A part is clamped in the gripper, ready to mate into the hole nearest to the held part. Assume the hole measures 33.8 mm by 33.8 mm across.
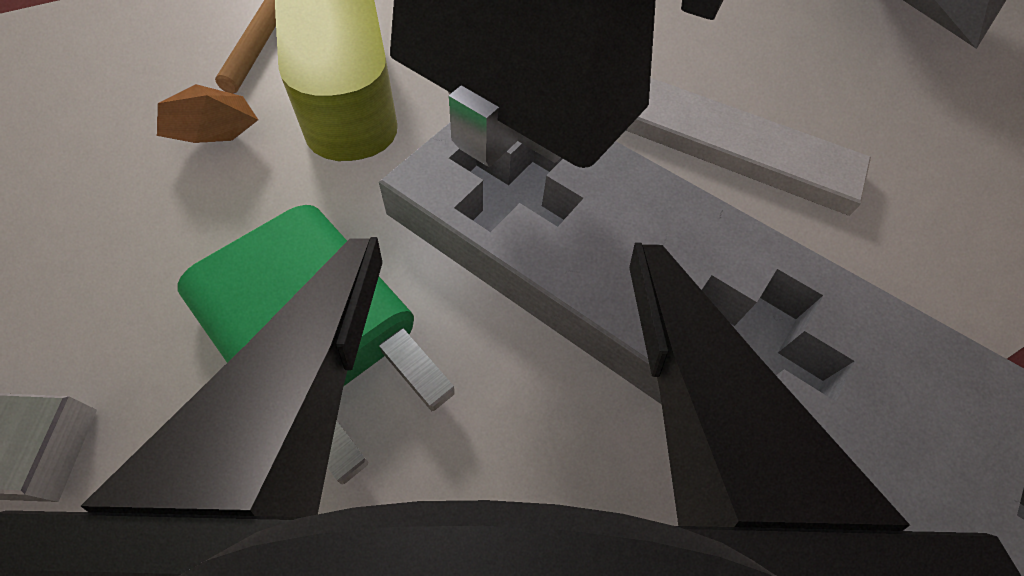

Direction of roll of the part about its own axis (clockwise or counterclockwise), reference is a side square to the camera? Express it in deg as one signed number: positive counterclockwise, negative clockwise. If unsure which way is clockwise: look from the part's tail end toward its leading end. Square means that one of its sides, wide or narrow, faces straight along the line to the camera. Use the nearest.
-34.2
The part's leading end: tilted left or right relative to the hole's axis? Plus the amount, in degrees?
0.0 deg
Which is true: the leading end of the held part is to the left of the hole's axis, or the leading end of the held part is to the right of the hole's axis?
Left
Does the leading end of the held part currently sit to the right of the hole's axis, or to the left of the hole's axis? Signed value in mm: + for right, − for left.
-1.2
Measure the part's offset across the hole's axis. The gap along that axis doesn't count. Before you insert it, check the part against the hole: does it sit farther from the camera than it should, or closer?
Farther
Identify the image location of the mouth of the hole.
(515, 177)
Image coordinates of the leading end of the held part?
(514, 122)
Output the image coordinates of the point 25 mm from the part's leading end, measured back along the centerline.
(521, 17)
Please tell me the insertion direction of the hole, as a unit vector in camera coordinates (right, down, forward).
[-0.05, 0.49, 0.87]
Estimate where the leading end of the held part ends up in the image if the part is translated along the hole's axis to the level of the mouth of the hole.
(510, 172)
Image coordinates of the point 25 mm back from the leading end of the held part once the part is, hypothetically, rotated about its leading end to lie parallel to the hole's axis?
(521, 17)
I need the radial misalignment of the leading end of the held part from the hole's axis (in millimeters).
1.9 mm
